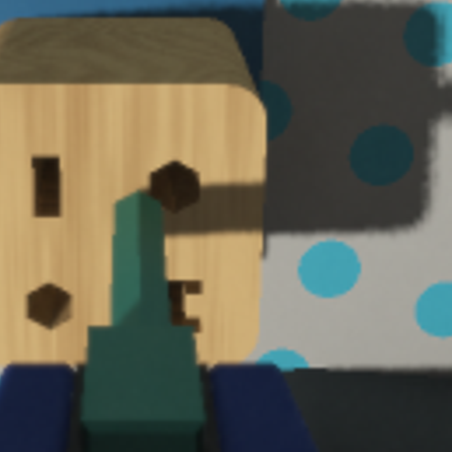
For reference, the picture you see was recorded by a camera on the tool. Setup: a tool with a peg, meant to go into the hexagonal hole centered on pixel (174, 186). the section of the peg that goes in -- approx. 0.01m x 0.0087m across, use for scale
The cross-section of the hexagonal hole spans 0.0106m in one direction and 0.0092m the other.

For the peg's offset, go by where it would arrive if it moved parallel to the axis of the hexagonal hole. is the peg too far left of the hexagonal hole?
yes
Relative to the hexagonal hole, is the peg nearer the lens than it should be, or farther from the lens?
Farther
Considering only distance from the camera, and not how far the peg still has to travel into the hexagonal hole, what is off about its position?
It is too far from the camera
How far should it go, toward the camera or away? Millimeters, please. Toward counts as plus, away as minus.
+4.7 mm
